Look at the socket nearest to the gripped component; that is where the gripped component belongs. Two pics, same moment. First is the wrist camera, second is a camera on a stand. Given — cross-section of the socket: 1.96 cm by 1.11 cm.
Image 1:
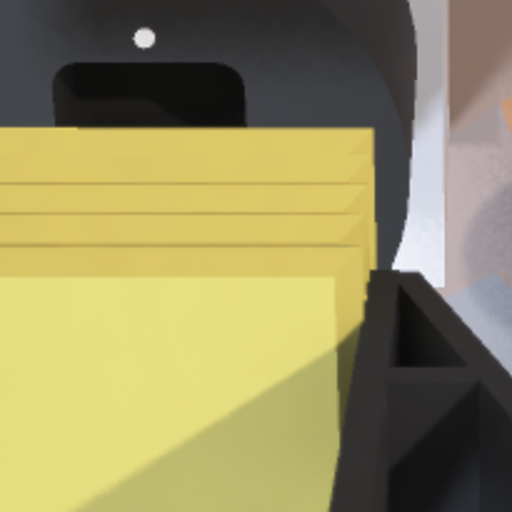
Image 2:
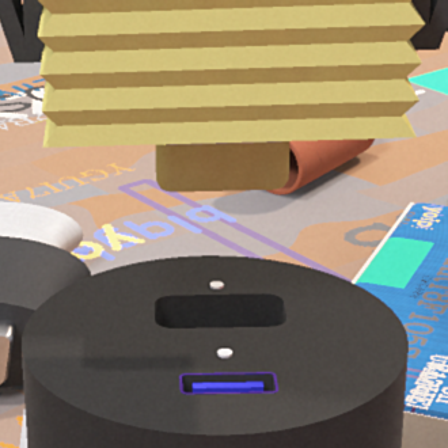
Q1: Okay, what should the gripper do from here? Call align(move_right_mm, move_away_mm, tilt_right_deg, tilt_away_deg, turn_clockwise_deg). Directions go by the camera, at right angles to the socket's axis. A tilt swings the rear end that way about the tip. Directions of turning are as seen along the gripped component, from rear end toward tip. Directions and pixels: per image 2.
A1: align(-0.1, 0.4, 0, 0, 0)

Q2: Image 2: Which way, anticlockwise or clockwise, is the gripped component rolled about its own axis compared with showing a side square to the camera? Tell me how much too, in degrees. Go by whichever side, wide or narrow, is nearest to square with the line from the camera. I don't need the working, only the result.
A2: 3.4 deg anticlockwise
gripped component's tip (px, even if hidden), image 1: (117, 219)
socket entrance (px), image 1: (150, 112)
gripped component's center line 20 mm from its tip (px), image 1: (81, 335)
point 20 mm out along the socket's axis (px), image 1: (119, 207)
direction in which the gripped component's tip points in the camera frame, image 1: [-0.01, -0.42, 0.91]
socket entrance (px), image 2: (219, 310)
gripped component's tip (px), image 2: (221, 178)
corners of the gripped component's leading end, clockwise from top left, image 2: (158, 167), (280, 164), (286, 189), (159, 192)
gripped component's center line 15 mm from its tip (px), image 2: (222, 77)
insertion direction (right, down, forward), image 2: [0.05, 0.89, 0.46]
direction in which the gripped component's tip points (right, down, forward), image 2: [0.05, 0.89, 0.46]
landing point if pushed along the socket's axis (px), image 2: (219, 312)
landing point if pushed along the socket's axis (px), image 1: (150, 115)
